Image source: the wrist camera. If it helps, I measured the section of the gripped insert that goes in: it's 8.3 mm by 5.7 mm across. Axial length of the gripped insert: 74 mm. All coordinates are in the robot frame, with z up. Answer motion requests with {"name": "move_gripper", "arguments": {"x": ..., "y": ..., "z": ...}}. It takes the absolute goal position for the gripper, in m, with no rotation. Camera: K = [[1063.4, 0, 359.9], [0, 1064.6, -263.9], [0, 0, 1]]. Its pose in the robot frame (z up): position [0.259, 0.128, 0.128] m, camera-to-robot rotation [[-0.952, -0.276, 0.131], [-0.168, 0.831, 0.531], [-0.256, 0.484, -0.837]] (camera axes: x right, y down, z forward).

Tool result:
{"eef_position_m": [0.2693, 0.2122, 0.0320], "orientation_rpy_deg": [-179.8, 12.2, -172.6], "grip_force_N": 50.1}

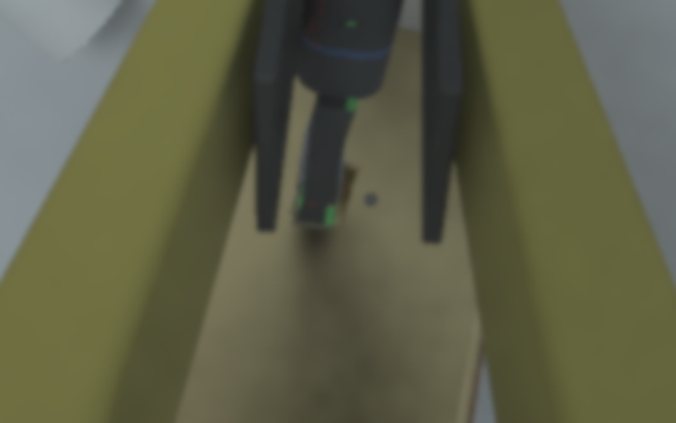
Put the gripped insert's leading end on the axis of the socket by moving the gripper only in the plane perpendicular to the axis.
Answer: {"name": "move_gripper", "arguments": {"x": 0.2689, "y": 0.2121, "z": 0.0283}}
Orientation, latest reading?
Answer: [-179.8, 12.2, -172.6]
